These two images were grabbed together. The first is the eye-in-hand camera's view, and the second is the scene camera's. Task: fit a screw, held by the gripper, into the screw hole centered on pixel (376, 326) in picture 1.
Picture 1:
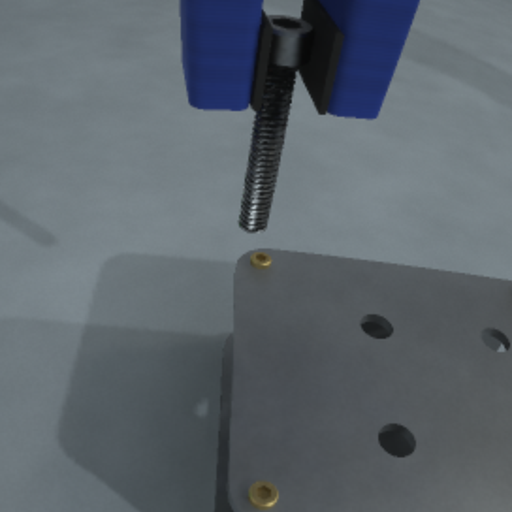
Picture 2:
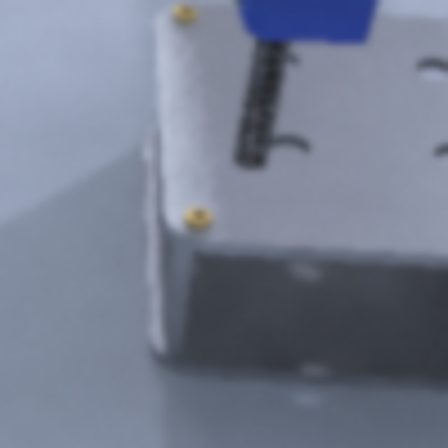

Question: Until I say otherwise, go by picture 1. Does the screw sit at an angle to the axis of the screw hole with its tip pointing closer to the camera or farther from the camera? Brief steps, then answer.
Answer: Tip at (252, 225)
30 mm back along its center line: (276, 90)
If it were straight, that would be at (272, 85)
The difference has a component of 3.9 px closer to the camera
At about 2.25 px/mm, that's 3.9 / 2.25 = 1.7 mm
Its upper end leans asin(1.7 / 30) = 3° that way, so its tip points farther from the camera
So: Farther
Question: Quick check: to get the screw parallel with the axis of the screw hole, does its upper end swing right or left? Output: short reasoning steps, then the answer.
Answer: Tip at (252, 225)
30 mm back along its center line: (276, 90)
If it were straight, that would be at (272, 85)
The difference has a component of 5.3 px right
At about 5.85 px/mm, that's 5.3 / 5.85 = 0.9 mm
Its upper end leans asin(0.9 / 30) = 2° that way, so its tip points left
So: Left
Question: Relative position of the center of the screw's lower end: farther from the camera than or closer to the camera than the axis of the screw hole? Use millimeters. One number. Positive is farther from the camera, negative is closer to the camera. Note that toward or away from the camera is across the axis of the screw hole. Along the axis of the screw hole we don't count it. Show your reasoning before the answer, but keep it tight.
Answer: Picture 1: tip at (252, 225), screw hole at (376, 326)
Picture 2: tip at (249, 162), screw hole at (289, 145)
Let g be the gap along the axis, d the offset away from picture 1's camera, and s the offset to the right in picture 1
s ≈ -29.7 mm
In picture 1 it looks 9.9 mm out along the axis: 0.76 g + 0.65 d + 0.1 s = 9.9
In picture 2 it looks -6.0 mm across the axis (right is positive): -0.99 d + 0.11 s = -6.0
Solving: g = 14.6 mm, d = 2.8 mm
So: +2.8
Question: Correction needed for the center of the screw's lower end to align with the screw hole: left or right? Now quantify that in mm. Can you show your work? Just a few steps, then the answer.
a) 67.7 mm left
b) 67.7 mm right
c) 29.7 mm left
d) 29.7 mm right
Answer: Tip at (252, 225), screw hole at (376, 326)
Gap along the axis ≈ 14.6 mm
Pushed straight in, it lands at (243, 280)
Its miss has a component of 141.0 px left
Scale that way ≈ 4.74 px/mm
Offset = 141.0 / 4.74 = 29.7 mm
So: d
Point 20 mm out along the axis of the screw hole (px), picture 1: (404, 250)
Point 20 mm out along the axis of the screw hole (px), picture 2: (303, 45)
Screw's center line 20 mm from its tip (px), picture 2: (271, 53)
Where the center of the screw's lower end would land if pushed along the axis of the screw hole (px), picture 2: (239, 237)
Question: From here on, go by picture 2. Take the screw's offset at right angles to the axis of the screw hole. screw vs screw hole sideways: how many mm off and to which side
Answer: 6.2 mm, left
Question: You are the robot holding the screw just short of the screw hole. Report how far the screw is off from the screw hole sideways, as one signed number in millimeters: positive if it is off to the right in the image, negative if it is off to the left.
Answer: -6.2 mm
